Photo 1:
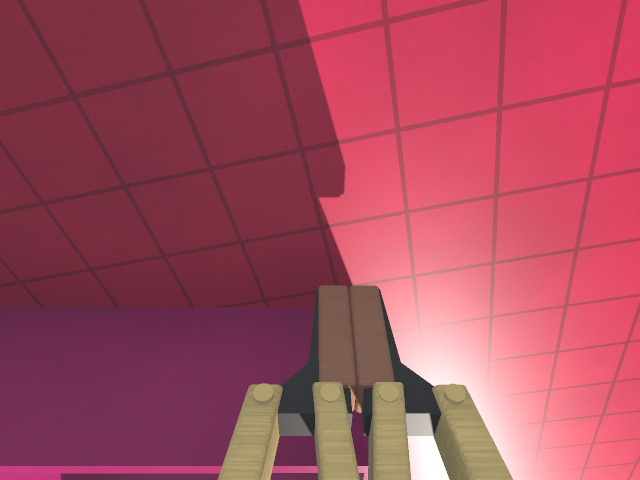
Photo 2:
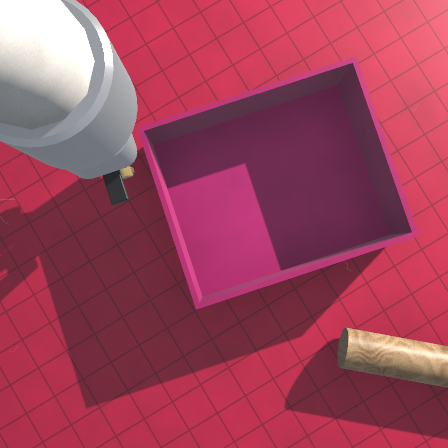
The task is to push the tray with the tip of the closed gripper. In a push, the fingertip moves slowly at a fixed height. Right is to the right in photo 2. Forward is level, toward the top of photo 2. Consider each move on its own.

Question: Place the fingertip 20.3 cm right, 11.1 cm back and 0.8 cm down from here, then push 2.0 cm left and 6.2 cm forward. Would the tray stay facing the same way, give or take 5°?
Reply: No.

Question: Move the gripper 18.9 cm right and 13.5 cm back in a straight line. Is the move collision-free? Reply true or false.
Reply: false

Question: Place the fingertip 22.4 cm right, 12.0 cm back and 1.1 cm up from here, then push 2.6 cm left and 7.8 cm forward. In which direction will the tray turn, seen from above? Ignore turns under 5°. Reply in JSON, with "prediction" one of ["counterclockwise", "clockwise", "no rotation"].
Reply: {"prediction": "counterclockwise"}

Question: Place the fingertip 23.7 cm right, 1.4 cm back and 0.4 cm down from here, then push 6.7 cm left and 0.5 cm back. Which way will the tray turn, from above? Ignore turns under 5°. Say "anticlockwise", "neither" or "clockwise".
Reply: neither

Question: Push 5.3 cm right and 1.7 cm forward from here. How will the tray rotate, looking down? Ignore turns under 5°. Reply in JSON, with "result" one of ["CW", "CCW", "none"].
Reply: {"result": "CW"}

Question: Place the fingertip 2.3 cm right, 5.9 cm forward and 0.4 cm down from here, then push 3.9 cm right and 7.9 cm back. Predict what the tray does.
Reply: It slides, and turns counterclockwise by about 25° (seen from above).

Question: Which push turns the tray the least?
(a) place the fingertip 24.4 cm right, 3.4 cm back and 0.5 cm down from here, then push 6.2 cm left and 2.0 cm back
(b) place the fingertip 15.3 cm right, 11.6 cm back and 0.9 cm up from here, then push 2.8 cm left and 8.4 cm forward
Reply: (b)

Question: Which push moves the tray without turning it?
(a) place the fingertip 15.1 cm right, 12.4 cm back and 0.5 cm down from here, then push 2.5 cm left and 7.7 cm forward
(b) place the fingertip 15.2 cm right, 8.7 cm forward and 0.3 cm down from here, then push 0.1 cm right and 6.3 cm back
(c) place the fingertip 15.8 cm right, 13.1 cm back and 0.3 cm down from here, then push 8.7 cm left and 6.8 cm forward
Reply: (a)
